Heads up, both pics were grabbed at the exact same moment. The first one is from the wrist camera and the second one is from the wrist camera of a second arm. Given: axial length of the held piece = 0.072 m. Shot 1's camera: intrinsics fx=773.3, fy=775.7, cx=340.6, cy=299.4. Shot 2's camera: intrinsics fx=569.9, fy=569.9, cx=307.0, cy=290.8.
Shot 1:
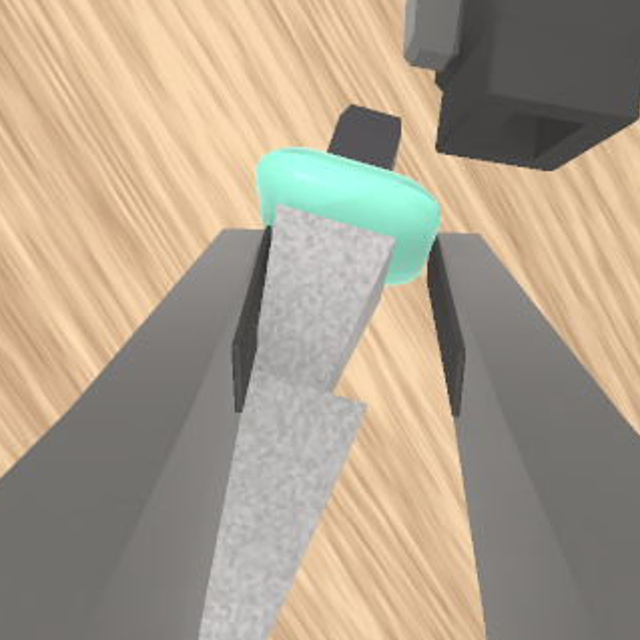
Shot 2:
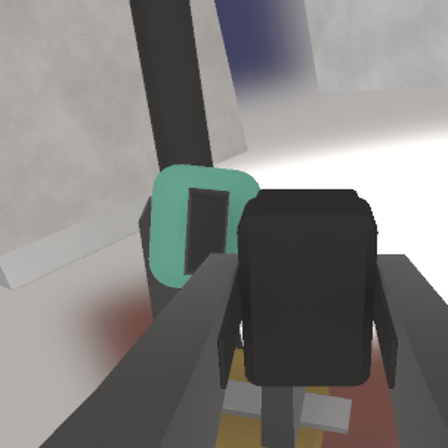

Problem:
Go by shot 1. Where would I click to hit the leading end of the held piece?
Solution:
(372, 139)

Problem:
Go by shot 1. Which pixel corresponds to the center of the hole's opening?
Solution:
(524, 138)

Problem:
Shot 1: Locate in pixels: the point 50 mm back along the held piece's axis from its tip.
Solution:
(260, 479)

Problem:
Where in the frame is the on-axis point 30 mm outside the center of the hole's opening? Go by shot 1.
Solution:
(498, 349)

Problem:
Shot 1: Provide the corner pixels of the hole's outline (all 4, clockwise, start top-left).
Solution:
(472, 150), (514, 111), (586, 124), (533, 160)

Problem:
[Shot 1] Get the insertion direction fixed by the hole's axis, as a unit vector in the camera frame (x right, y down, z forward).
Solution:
[0.14, -0.99, 0.07]

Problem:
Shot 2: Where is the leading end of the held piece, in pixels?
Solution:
(206, 235)

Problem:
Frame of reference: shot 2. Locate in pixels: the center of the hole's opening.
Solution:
(307, 259)

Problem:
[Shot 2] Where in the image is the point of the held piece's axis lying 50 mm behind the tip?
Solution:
(204, 218)

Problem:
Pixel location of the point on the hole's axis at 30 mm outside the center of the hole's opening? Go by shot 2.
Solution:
(307, 214)

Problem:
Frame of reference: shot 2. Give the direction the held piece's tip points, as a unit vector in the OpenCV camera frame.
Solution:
[0.18, 0.20, -0.96]

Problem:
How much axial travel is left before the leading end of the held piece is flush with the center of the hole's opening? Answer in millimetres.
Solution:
2.6 mm

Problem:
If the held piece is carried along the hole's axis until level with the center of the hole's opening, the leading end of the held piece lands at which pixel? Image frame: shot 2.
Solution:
(204, 239)

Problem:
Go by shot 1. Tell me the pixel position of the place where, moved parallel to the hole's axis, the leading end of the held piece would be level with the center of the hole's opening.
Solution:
(374, 122)

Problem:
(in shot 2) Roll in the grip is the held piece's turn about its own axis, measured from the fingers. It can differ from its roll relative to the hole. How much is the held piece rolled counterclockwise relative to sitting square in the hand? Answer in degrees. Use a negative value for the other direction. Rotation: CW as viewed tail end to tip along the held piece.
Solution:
-2

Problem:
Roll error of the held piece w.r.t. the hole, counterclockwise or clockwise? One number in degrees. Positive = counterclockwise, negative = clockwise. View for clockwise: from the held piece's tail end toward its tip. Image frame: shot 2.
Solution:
7

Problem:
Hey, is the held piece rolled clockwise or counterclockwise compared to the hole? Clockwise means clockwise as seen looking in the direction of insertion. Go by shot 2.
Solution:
Counterclockwise

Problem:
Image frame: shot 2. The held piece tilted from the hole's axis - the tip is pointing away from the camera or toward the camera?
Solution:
Toward

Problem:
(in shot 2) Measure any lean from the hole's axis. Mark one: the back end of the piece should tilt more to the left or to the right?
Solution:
right
